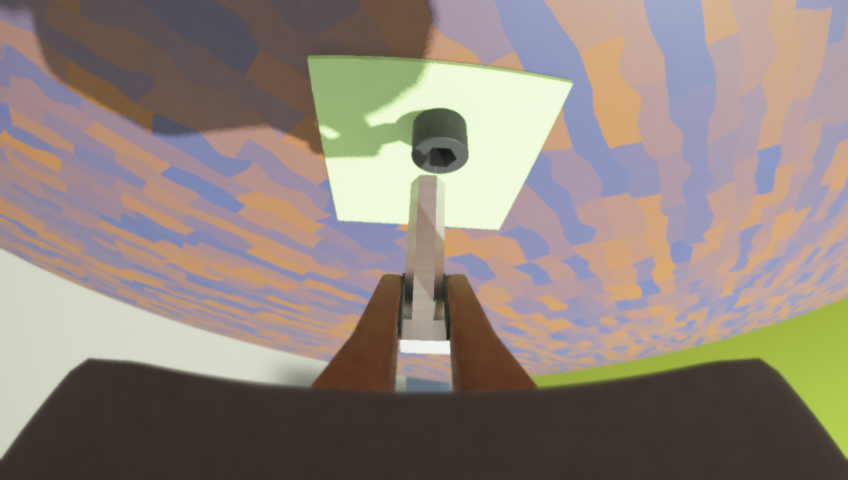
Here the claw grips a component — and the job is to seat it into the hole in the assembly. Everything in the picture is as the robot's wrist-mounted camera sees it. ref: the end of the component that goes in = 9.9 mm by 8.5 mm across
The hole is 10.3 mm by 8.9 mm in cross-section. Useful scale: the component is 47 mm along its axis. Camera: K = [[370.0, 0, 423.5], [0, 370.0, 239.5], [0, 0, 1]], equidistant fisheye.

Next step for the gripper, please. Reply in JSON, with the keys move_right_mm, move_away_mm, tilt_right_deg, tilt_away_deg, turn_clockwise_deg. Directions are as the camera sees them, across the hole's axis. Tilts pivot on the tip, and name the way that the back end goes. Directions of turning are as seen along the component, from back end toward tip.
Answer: {"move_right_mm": 3.5, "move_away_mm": 0.3, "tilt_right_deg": 1, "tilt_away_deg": -5, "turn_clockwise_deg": 5}
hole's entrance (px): (440, 157)
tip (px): (428, 181)
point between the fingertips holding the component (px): (423, 281)
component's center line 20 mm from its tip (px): (425, 247)
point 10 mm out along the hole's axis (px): (440, 184)
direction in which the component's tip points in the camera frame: [0.04, -0.92, 0.38]
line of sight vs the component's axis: 58°
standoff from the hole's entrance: 9 mm
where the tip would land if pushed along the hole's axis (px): (428, 156)
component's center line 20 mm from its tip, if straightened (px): (427, 244)
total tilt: 5°
